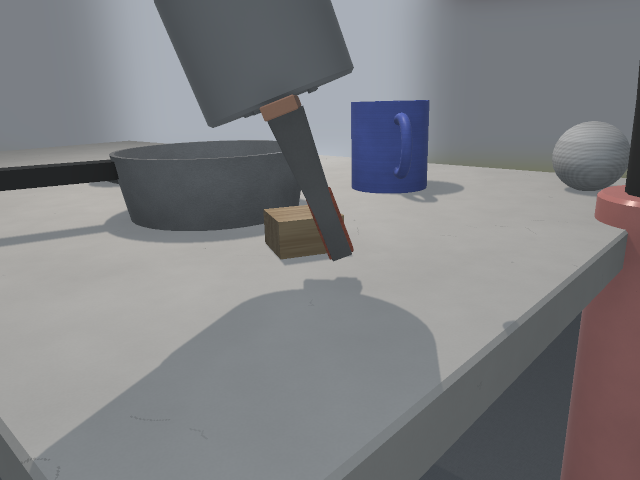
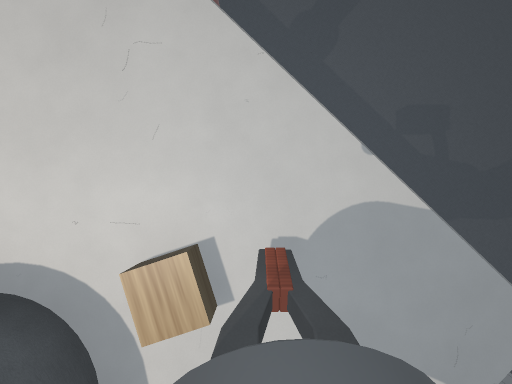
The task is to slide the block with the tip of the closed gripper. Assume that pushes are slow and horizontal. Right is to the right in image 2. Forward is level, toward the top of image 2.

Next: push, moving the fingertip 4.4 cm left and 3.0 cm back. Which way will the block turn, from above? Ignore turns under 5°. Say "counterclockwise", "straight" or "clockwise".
clockwise

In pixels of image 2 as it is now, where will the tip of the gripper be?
(199, 307)

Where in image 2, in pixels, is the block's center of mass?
(172, 291)

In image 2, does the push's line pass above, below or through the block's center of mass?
Below it
